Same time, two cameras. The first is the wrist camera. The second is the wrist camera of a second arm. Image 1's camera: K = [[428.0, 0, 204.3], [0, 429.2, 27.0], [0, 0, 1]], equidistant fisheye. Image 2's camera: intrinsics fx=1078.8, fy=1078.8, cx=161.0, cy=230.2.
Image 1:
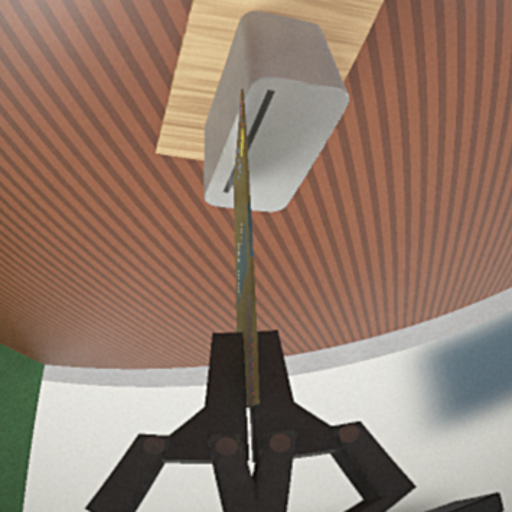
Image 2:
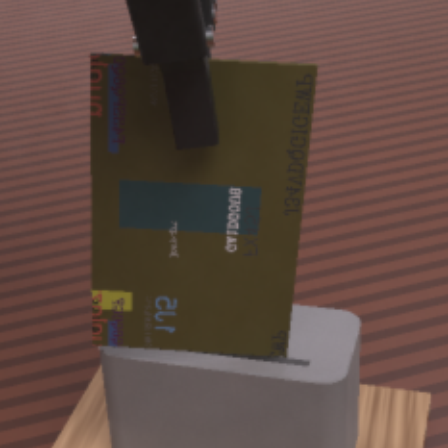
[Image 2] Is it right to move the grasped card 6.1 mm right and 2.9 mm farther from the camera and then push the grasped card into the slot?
Not yet. Swing the grasped card's back end 6° left, pivoting on its tip. Turn it 14° clockwise, as seen from its back end. Then make that move, and slide it straight in.
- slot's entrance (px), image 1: (246,148)
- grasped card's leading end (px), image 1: (237,143)
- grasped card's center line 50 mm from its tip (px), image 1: (243,282)
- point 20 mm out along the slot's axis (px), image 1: (250,193)
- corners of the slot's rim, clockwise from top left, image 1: (267,89), (275,90), (228,193), (222,192)
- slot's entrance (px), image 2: (211,351)
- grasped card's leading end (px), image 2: (189,350)
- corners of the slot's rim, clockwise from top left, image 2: (119,337), (310,361), (308,366), (116,342)
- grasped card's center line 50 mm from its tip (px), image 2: (196,192)
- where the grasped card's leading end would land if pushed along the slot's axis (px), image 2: (189,359)
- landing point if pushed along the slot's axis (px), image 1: (237,137)
